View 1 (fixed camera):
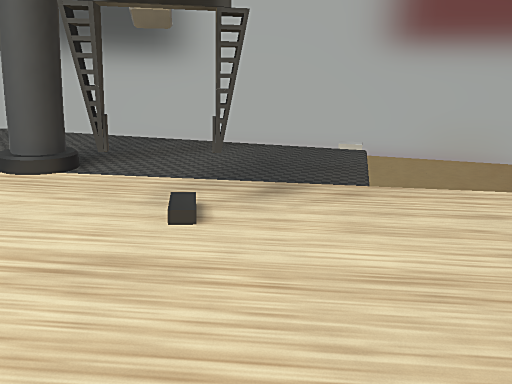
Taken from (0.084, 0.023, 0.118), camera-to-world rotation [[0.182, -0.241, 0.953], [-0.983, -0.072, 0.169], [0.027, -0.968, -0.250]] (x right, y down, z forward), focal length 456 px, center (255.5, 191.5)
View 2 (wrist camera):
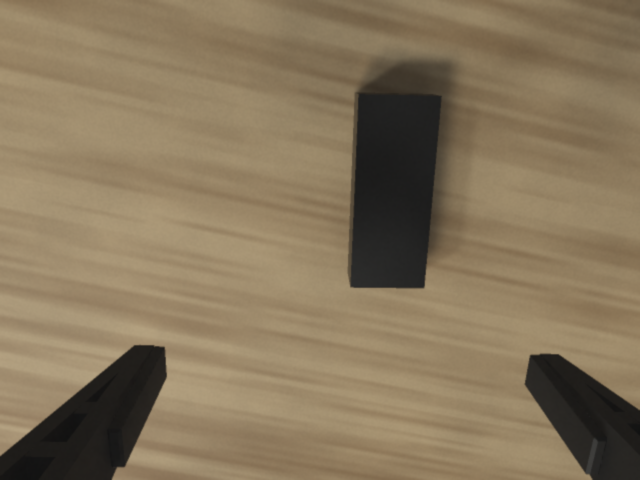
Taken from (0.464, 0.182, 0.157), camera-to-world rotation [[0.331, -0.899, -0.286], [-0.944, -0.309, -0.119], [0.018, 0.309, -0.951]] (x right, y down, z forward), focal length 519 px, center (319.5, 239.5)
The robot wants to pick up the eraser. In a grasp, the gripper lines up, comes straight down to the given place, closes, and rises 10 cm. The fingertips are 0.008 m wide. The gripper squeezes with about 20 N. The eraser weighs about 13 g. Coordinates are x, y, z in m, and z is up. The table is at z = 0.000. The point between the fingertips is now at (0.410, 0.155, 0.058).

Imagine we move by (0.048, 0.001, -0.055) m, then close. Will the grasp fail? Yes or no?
No
